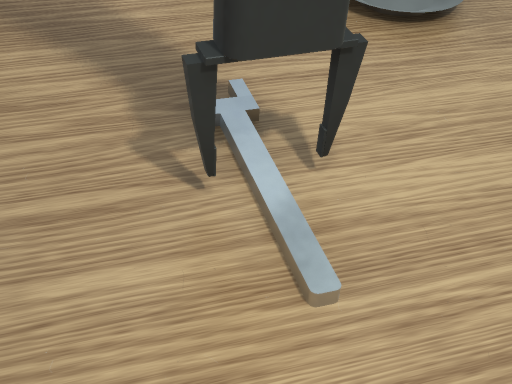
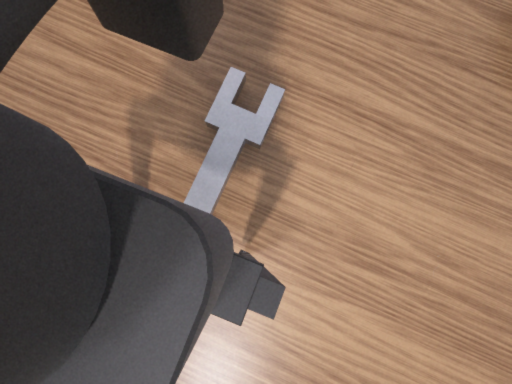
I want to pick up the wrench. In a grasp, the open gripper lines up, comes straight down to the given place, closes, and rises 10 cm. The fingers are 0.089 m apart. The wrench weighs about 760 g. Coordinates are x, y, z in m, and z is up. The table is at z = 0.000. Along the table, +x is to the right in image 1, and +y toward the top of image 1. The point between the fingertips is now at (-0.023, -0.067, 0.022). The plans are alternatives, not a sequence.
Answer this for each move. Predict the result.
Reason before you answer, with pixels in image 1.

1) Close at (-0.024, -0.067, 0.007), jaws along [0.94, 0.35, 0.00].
Open fingertips: (212, 187) and (314, 168)
Their height above the table: 0.007 m
Way in: clear.
The fingers overlap it by 0.006 m from their tips.
Width at the pads: 0.023 m
Once gripped, the pads press on it head-on.
Weight: about 760 g
Center of mass: (257, 165), 0.017 m horizontally from the middle of where it's gripped
The pads can hold that.
Answer: It's held firmly, and lifts cleanly.

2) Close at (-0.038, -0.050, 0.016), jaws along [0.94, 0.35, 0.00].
Open fingertips: (196, 165) and (298, 147)
Their height above the table: 0.016 m
Way in: clear.
Between the pads: nothing. They close 0.002 m short of it.
Answer: The fingers miss it, and close on air.

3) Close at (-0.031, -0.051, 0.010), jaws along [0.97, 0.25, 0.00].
Open fingertips: (203, 168) and (308, 157)
Their height above the table: 0.010 m
Way in: clear.
The fingers overlap it by 0.004 m from their tips.
Width at the pads: 0.023 m
Once gripped, the pads press on it head-on.
Weight: about 760 g
Center of mass: (257, 165), 0.000 m horizontally from the middle of where it's gripped
The pads can hold that.
Answer: It's held firmly, and lifts cleanly.

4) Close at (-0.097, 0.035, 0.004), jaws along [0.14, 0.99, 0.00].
Open fingertips: (173, 134) and (194, 82)
Their height above the table: 0.004 m
Way in: clear.
The fingers overlap it by 0.009 m from their tips.
They meet a corner or a slope.
That's too steep for friction to hold.
Answer: It slips out as the fingers close.

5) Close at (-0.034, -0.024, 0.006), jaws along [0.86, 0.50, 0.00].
Open fingertips: (207, 160) and (297, 133)
Their height above the table: 0.006 m
Way in: clear.
The fingers overlap it by 0.007 m from their tips.
Width at the pads: 0.025 m
Once gripped, the pads press on it about 15° from head-on.
Weight: about 760 g
Center of mass: (257, 165), 0.026 m horizontally from the middle of where it's gripped
That's more twist than the pads can resist.
Answer: It swings in the fingers, since they grip too far from its center of mass.
